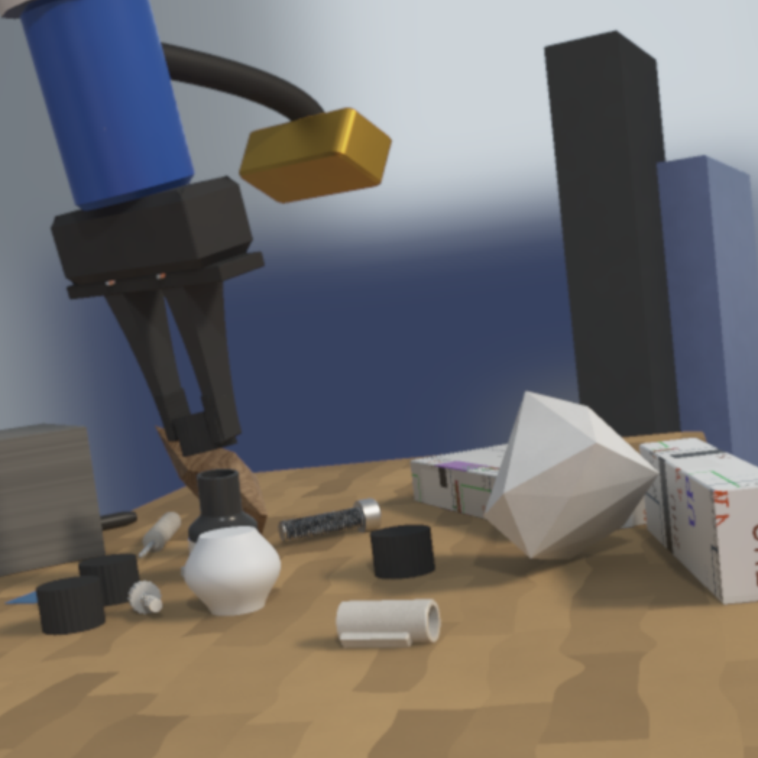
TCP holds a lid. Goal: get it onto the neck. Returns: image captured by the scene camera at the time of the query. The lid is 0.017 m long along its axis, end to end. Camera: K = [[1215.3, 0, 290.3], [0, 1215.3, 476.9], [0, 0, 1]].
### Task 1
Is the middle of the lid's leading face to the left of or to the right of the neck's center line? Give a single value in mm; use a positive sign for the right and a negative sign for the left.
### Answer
-2.2

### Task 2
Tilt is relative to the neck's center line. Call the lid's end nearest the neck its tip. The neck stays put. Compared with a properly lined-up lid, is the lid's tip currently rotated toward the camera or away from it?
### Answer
The tip is rotated 10° toward the camera.

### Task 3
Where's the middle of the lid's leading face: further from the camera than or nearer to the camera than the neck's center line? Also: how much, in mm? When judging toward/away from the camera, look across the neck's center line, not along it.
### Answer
Can't tell exactly from this view: somewhere between 1.0 mm nearer and 11.0 mm further. A closer look or another angle would help.

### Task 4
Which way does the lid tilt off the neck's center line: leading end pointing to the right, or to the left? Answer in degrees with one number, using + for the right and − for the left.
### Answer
10

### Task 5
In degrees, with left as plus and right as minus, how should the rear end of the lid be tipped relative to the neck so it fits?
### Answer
-10°

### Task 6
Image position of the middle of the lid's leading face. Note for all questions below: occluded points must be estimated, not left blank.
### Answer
[210, 450]

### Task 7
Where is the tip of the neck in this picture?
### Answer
[217, 473]

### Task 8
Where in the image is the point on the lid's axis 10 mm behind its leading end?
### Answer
[204, 427]

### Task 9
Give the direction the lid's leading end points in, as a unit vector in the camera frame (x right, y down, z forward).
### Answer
[0.25, 0.97, 0.07]

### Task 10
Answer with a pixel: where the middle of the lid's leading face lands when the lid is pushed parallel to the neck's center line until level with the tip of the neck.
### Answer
[212, 470]
